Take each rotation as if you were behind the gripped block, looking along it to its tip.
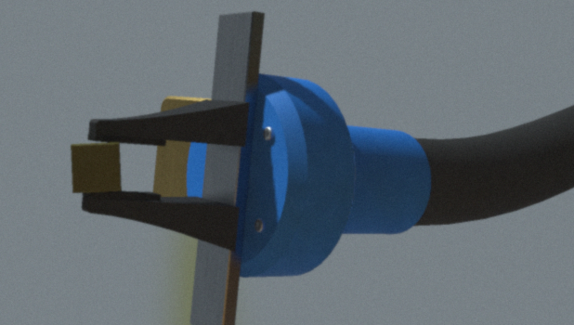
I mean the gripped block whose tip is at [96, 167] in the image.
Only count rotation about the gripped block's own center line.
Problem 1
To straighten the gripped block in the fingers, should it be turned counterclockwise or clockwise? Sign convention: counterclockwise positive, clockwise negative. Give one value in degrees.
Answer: +8
